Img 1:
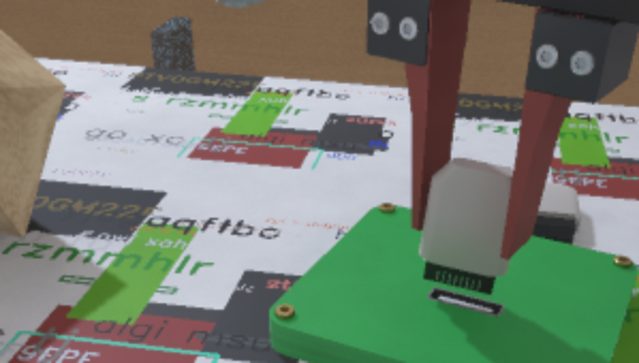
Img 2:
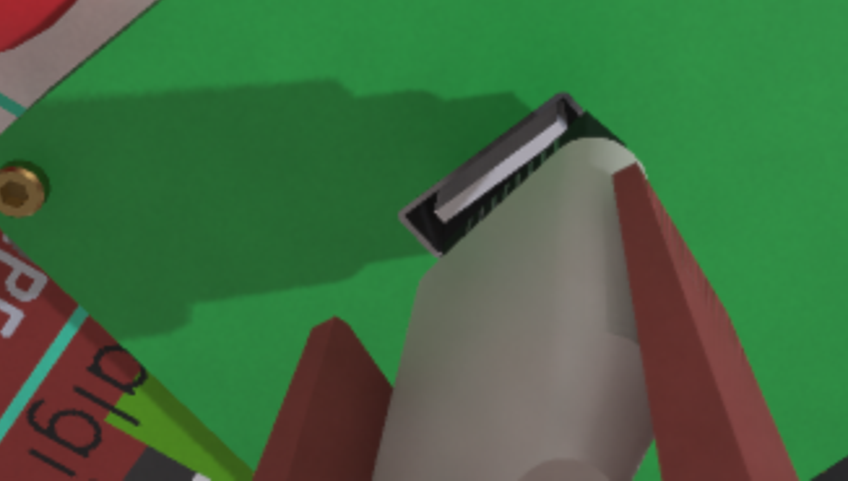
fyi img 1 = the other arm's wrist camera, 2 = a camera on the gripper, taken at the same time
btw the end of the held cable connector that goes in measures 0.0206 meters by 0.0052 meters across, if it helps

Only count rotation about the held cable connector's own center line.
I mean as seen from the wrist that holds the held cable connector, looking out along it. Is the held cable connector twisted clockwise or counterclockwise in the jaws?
counterclockwise
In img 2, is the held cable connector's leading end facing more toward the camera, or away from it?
away
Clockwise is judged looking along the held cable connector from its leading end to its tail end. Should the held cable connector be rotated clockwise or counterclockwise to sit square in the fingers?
counterclockwise
